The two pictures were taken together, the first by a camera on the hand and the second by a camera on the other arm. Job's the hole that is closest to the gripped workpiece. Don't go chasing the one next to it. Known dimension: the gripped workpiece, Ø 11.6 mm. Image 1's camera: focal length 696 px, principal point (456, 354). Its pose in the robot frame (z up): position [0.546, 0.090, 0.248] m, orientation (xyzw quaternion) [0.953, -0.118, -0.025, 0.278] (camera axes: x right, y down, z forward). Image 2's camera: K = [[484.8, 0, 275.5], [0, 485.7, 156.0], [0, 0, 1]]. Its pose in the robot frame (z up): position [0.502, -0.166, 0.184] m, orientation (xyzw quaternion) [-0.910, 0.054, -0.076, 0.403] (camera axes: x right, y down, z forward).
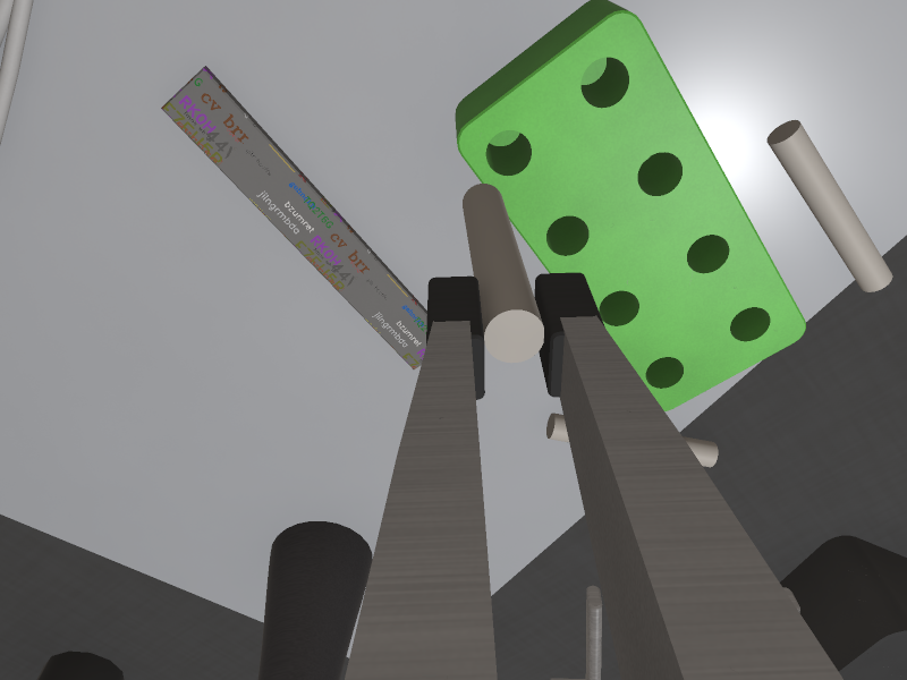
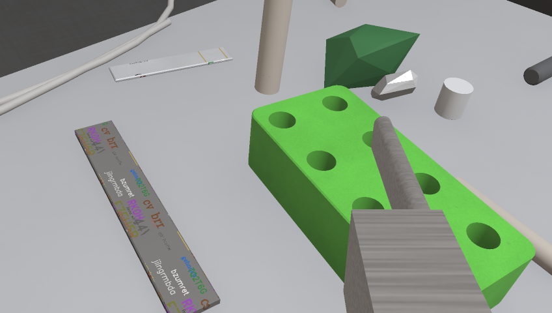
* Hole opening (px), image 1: (508, 153)
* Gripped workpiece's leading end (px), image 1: (482, 203)
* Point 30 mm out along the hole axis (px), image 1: (517, 185)
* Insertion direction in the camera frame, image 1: [-0.02, -0.53, 0.84]
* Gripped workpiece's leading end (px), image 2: (266, 87)
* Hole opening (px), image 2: (282, 119)
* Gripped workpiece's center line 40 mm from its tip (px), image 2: (277, 5)
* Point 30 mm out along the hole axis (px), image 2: (288, 69)
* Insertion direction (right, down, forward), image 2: [-0.09, 0.74, 0.66]
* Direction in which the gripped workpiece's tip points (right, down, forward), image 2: [-0.12, 0.75, 0.65]
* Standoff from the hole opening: 23.1 mm
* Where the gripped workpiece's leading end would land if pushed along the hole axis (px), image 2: (263, 126)
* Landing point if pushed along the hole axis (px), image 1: (479, 177)
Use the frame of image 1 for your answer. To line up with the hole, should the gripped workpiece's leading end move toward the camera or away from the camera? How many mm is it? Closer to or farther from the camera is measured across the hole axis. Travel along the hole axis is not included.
Toward, 5.2 mm
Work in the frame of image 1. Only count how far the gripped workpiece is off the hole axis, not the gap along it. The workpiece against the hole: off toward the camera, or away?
away
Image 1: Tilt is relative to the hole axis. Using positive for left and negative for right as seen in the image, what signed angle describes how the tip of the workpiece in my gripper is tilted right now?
2°
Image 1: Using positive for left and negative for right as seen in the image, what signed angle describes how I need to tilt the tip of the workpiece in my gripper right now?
-2°
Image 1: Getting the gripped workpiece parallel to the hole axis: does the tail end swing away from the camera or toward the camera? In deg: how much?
Away, 1°
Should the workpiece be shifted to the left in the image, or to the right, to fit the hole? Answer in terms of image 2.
It should be shifted to the right.
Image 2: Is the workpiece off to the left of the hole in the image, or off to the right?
It's off to the left.
